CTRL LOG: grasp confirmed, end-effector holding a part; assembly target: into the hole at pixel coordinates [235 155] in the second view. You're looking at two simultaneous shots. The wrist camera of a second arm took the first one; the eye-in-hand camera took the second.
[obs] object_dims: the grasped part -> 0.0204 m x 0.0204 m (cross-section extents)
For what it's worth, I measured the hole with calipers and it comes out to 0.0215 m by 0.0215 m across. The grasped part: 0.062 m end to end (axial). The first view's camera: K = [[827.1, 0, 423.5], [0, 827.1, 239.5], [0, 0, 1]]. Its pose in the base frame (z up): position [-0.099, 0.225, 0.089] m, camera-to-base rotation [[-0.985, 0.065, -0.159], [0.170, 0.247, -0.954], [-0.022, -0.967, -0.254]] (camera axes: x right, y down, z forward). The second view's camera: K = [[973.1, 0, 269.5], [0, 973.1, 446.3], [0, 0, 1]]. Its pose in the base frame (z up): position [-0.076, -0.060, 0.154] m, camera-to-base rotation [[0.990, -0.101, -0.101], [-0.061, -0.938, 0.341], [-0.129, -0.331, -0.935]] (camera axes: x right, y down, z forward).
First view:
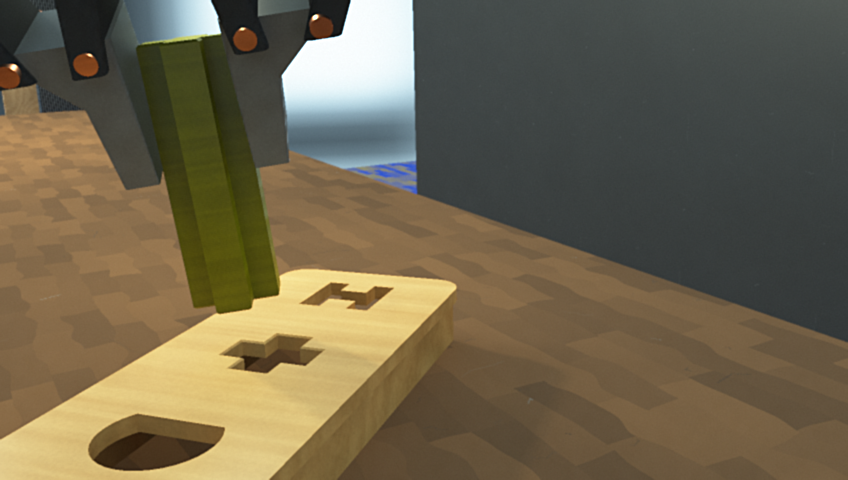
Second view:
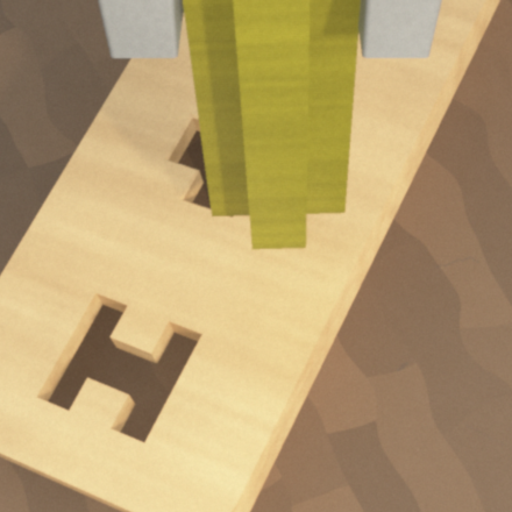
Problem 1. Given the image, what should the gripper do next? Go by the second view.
Swing the part's tail end 6.3° left, pivoting on its leading end. Twist it 26.6° clockwise, as seen from its tail end. Shift the part 5.3 mm left and 16.1 mm farther from the camera. Then guide it straight in.
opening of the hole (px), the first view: (272, 352)
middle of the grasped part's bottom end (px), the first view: (238, 297)
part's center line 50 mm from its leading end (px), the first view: (196, 92)
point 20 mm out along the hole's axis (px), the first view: (265, 268)
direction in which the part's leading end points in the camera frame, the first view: [0.12, 0.94, 0.31]
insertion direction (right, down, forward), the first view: [0.02, 0.97, 0.25]
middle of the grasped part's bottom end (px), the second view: (278, 195)
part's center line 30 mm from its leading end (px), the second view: (273, 49)
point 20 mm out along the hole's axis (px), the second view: (213, 74)
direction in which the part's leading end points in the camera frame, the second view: [0.03, 0.38, 0.93]
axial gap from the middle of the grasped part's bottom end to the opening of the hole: 8.9 mm
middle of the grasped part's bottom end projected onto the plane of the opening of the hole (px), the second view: (284, 226)
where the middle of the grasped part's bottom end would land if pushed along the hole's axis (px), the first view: (241, 331)
